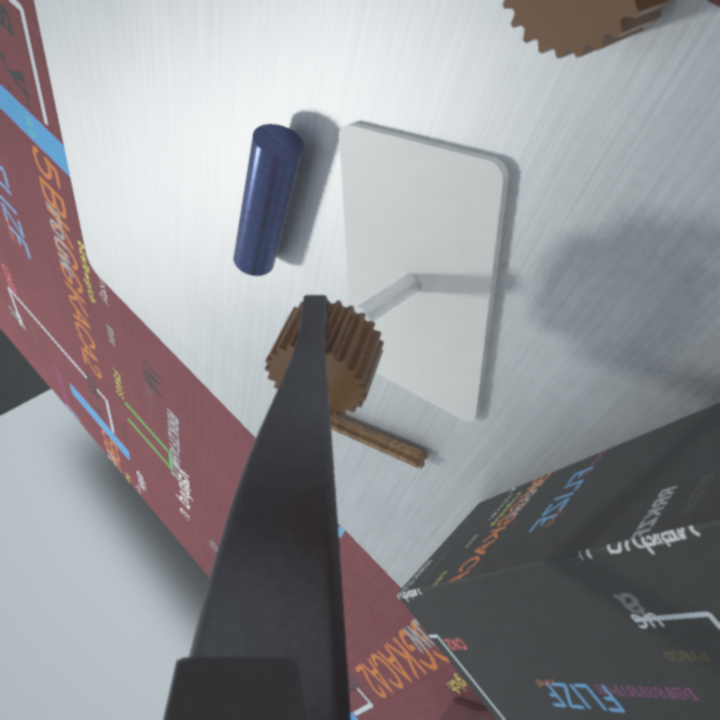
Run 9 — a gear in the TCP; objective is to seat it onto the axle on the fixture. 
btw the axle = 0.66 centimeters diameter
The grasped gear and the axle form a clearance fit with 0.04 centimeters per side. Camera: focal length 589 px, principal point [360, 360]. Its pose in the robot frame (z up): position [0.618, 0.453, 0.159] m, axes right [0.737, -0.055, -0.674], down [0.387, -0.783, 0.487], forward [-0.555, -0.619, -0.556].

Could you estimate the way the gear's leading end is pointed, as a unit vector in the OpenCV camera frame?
[0.29, -0.74, 0.61]
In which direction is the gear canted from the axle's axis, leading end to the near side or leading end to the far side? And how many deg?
11 degrees to the far side
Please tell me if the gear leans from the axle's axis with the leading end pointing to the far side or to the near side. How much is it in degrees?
11 degrees to the far side
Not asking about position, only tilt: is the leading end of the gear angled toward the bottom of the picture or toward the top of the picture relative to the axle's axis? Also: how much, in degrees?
25 degrees up
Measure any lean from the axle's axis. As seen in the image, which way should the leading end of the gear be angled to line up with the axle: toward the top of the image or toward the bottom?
bottom
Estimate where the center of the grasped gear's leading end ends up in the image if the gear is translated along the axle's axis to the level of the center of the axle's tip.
[361, 317]
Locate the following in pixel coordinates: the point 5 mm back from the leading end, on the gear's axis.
[330, 347]
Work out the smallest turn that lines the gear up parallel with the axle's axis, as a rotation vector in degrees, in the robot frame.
[-11, -25, 0]
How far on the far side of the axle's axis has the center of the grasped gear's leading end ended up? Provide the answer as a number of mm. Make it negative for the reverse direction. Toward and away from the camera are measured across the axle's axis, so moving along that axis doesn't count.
0
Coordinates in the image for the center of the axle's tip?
[360, 316]
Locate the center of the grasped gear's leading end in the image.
[335, 335]
